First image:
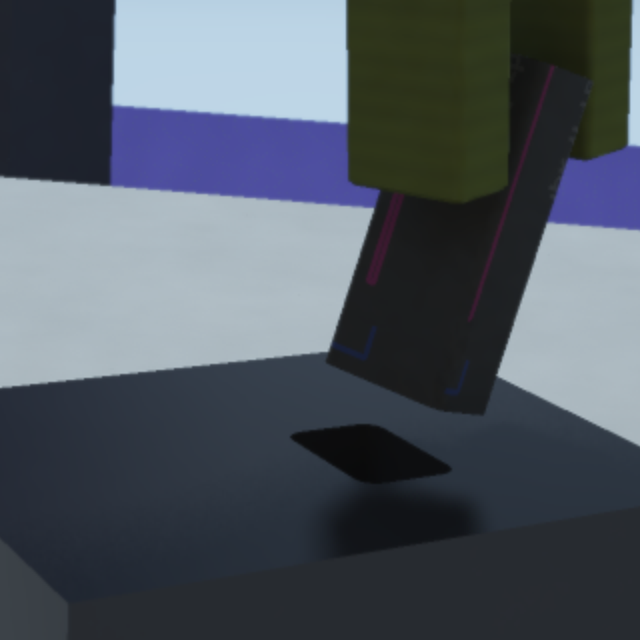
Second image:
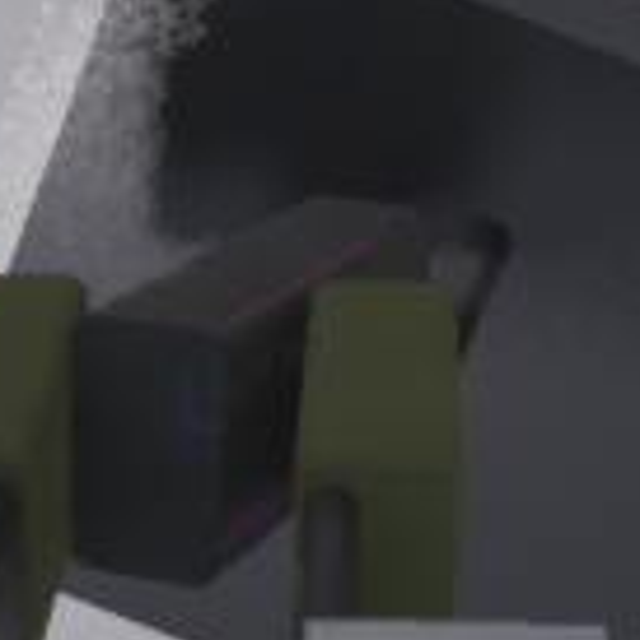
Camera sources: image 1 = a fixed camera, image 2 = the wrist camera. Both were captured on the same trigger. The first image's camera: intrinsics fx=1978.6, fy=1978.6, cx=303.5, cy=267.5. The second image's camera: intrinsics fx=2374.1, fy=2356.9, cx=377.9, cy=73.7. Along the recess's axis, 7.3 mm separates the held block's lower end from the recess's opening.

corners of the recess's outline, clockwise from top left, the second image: (378, 171), (520, 228), (434, 422), (296, 367)
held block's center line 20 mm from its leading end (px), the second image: (259, 374)
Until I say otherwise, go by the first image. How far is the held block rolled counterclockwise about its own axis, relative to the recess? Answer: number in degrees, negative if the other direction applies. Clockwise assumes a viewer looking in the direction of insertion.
20
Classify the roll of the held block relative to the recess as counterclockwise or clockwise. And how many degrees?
counterclockwise, 20°
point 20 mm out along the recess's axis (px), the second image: (386, 398)
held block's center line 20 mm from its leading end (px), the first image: (460, 214)
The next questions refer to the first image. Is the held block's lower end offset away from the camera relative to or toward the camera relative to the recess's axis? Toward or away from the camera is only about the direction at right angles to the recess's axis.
away
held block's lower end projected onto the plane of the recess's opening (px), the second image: (371, 273)
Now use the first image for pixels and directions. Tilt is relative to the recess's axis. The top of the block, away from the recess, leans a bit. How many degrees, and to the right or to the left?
14° to the right
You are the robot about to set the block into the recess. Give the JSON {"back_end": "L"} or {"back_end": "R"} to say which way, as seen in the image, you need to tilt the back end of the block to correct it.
{"back_end": "L"}
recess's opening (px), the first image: (369, 452)
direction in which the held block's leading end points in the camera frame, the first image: [-0.30, 0.95, 0.09]
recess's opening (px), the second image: (406, 298)
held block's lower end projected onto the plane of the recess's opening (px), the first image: (400, 451)
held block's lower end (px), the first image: (404, 388)
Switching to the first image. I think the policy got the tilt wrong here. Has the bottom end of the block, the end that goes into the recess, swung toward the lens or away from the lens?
toward
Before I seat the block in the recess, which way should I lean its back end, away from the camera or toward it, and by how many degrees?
Toward the camera, by 9 degrees.
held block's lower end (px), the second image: (362, 306)
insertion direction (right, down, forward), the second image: [0.08, -0.26, 0.96]
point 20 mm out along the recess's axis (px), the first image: (380, 275)
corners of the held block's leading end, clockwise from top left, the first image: (319, 360), (373, 367), (489, 416), (437, 411)
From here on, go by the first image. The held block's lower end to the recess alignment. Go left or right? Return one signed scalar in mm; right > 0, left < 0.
-3
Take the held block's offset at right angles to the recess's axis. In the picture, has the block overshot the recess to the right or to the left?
It has overshot to the right.
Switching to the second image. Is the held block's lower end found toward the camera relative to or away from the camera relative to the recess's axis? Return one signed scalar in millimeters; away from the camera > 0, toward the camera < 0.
-1
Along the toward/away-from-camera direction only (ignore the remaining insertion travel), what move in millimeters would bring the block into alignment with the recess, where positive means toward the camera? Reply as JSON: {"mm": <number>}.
{"mm": -1}
